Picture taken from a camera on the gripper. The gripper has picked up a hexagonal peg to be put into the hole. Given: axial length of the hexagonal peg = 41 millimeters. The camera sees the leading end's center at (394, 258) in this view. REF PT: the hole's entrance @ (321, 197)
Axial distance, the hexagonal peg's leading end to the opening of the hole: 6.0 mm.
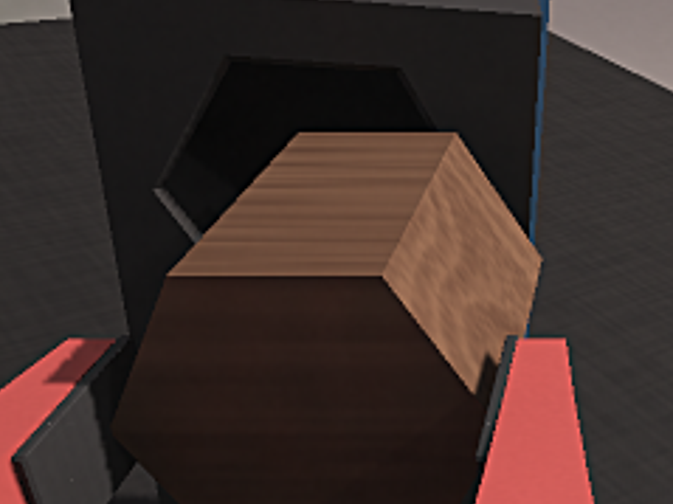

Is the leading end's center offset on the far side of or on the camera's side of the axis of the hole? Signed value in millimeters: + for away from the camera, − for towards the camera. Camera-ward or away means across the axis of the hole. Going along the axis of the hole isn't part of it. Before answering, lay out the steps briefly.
Leading end at (394, 258), hole at (321, 197)
Gap along the axis ≈ 6.0 mm
Pushed straight in, it lands at (395, 237)
Its miss has a component of 26.6 px away from the camera
Scale that way ≈ 6.99 px/mm
Offset = 26.6 / 6.99 = 3.8 mm
So: 3.8

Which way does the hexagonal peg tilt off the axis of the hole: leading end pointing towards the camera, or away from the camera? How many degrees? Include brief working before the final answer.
If it were straight, the hexagonal peg would be seen about 28° from end-on
It's seen about 27° from end-on
Its back end leans 28 - 27 = 1° towards the camera, so its leading end points away from the camera
So: 1° away

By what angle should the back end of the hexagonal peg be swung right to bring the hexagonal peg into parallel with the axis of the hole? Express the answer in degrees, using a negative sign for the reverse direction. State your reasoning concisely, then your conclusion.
Leading end at (394, 258)
30 mm back along its center line: (335, 374)
If it were straight, that would be at (384, 391)
The difference has a component of 51.2 px left
At about 9.87 px/mm, that's 51.2 / 9.87 = 5.2 mm
Its back end leans asin(5.2 / 30) = 10° that way, so its leading end points right
So: 10

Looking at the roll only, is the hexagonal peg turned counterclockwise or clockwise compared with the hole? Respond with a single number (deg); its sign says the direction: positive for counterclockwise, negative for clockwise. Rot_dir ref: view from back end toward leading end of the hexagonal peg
7

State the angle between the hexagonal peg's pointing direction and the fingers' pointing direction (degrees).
0

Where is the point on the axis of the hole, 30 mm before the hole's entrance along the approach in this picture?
(296, 317)

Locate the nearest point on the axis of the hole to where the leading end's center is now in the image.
(317, 217)

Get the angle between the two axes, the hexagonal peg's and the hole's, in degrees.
10
